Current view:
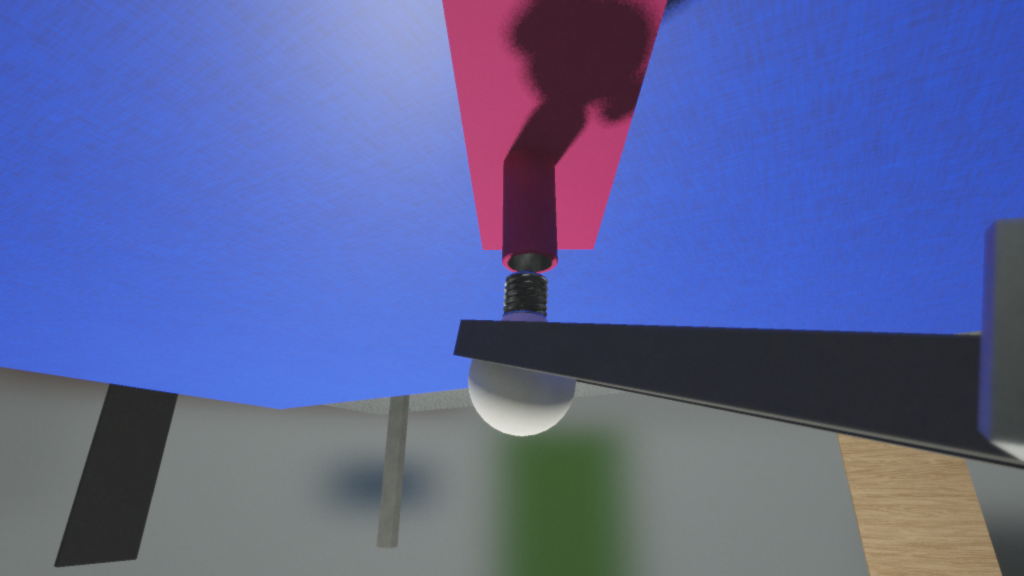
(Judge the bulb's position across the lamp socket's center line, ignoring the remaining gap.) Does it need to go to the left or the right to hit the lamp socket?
right
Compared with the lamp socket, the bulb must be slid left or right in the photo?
Right
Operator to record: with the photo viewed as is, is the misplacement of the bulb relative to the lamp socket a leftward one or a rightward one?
Leftward
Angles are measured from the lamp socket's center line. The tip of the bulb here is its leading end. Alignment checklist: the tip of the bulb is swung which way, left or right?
right
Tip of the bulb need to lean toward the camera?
Yes
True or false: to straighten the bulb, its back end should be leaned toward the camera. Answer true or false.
false
